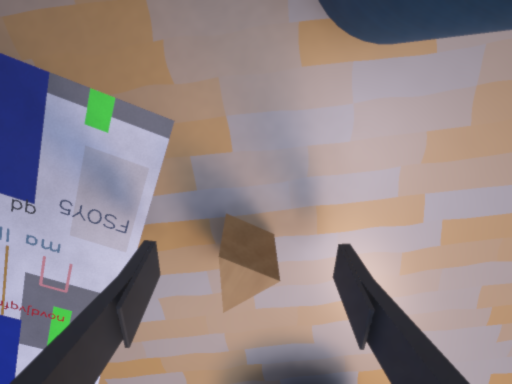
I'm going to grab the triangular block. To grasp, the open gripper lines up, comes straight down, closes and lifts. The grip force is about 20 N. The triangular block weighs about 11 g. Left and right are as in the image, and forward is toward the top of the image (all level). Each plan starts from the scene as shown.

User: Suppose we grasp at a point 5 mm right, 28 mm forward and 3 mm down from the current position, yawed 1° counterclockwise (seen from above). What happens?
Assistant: The fingers miss it, and close on air.

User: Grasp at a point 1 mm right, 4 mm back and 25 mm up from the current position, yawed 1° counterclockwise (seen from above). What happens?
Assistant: The fingers miss it, and close on air.

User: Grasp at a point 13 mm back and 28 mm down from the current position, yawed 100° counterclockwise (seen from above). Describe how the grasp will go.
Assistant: A finger hits the table on the way in.

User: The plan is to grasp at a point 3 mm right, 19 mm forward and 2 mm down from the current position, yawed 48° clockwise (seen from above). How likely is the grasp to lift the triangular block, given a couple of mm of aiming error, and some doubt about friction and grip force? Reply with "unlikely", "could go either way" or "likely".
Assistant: could go either way
